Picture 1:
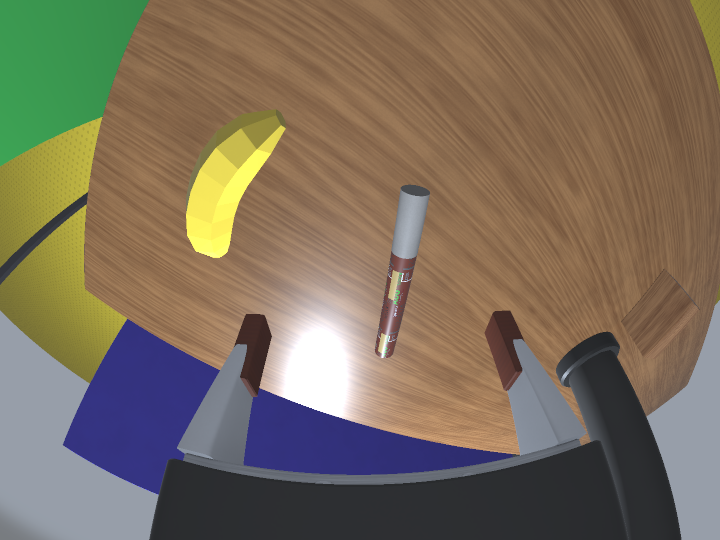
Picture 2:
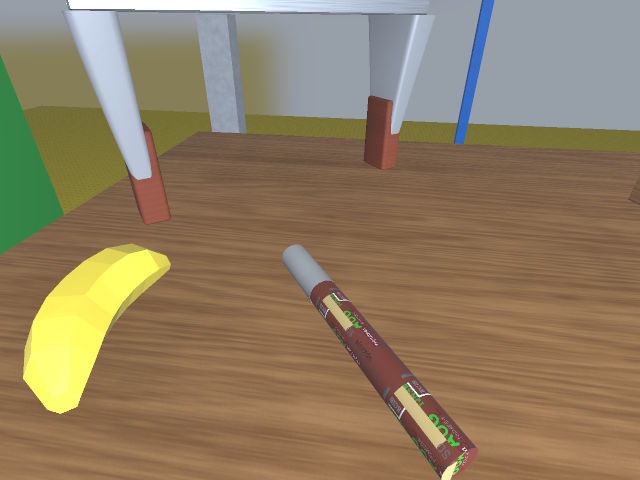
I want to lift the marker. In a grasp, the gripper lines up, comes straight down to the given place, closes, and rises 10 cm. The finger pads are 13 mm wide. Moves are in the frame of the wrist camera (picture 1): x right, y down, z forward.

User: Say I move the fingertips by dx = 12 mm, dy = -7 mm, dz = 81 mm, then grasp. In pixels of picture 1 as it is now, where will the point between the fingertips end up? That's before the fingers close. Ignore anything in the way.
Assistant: (390, 294)

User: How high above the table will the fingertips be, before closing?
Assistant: 4 mm

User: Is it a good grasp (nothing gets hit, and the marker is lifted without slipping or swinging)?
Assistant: Yes.

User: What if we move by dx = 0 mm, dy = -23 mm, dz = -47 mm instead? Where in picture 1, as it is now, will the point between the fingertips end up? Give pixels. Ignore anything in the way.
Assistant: (394, 273)

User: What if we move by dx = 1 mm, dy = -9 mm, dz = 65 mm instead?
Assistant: (375, 293)
